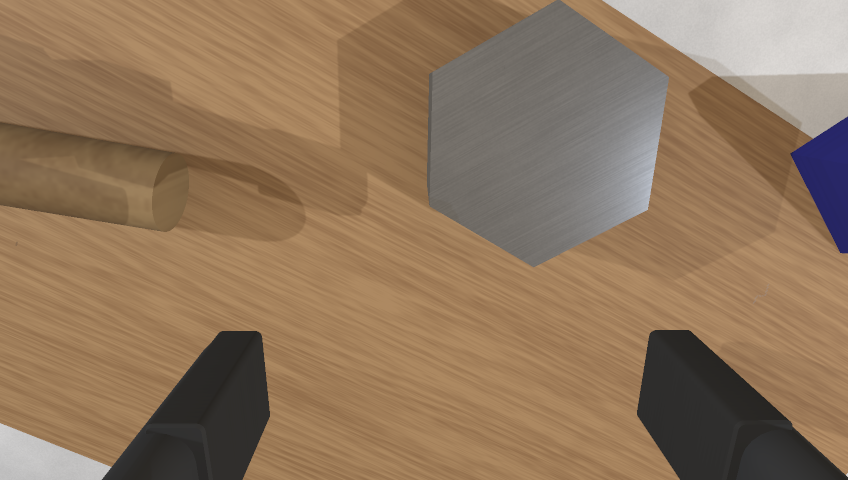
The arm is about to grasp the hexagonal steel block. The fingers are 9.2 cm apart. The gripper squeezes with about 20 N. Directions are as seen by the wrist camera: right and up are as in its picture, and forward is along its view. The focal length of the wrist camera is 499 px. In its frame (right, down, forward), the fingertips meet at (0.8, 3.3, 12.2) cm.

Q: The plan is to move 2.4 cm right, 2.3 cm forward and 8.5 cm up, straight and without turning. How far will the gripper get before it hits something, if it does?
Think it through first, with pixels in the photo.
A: Path of the gripper's tip: (455, 375) to (533, 62)
Height above the table: 10.2 cm to 5.5 cm
Nothing is in the way.
Answer: All the way
